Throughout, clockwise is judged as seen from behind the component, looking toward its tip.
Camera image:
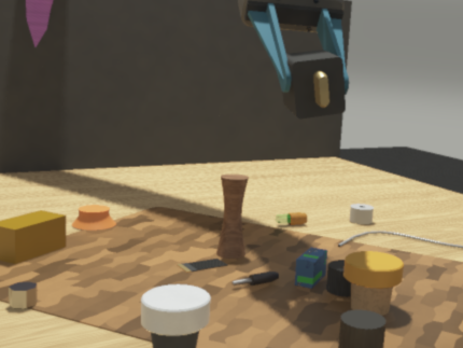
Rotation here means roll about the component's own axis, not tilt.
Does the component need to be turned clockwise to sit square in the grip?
No
